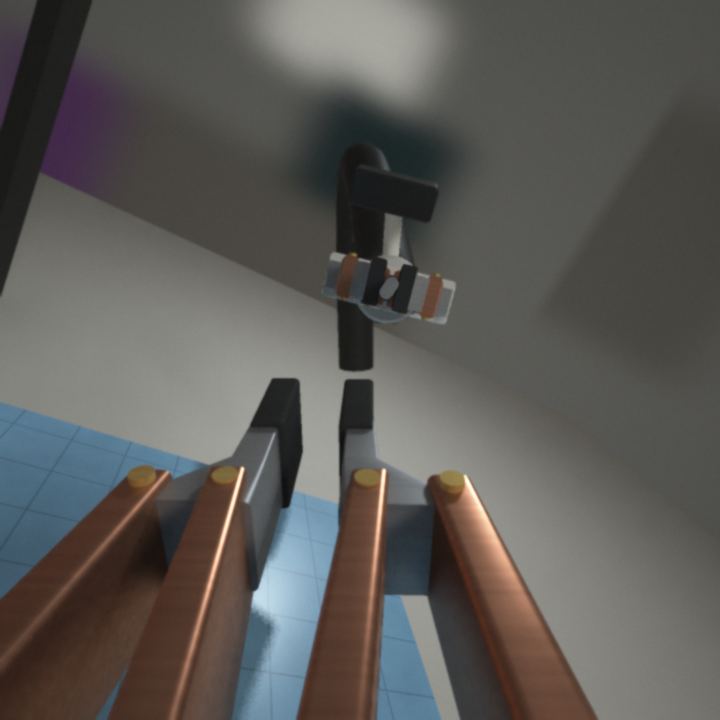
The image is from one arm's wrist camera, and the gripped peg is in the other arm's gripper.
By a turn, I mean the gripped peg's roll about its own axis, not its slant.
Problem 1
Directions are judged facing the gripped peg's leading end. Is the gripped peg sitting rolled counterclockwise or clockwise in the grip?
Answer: Clockwise

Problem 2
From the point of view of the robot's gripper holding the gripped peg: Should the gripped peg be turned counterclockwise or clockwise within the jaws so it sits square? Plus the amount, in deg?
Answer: Clockwise, 20°

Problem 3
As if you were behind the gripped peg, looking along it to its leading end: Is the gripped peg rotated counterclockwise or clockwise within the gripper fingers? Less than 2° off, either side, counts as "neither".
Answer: Counterclockwise
